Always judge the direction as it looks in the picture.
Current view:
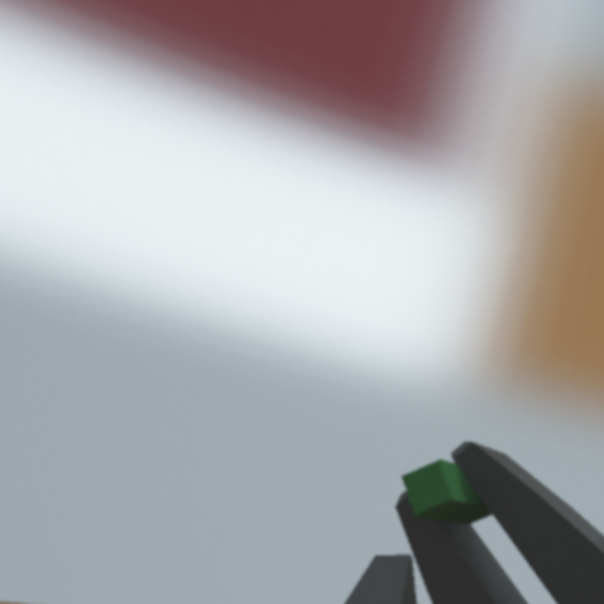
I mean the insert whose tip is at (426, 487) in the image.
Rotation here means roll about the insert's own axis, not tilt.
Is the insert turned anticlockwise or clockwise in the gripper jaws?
Clockwise
